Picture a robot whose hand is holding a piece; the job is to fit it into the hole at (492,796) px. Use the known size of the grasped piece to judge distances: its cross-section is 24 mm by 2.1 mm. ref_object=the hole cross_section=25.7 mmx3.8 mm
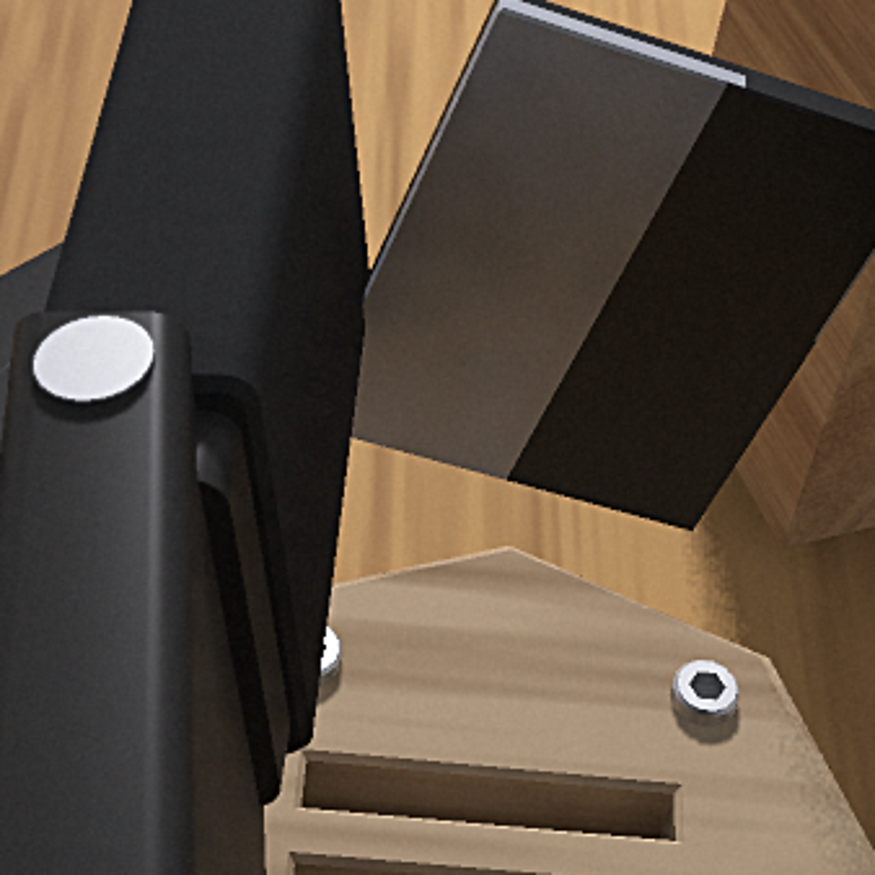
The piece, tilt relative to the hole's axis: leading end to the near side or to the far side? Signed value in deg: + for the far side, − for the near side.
-2
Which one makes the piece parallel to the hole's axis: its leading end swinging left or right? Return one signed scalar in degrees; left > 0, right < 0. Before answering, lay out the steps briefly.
Leading end at (503, 468)
30 mm back along its center line: (709, 99)
If it were straight, that would be at (586, 71)
The difference has a component of 125.5 px right
At about 19.79 px/mm, that's 125.5 / 19.79 = 6.3 mm
Its rear end leans asin(6.3 / 30) = 12° that way, so its leading end points left
=> -12
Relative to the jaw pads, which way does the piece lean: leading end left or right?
left
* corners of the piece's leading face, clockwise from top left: (310, 401), (690, 507), (691, 533), (306, 427)
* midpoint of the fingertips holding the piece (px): (636, 124)
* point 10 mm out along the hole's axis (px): (512, 709)
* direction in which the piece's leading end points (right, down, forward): [-0.38, 0.69, 0.61]
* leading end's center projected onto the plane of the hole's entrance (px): (436, 790)
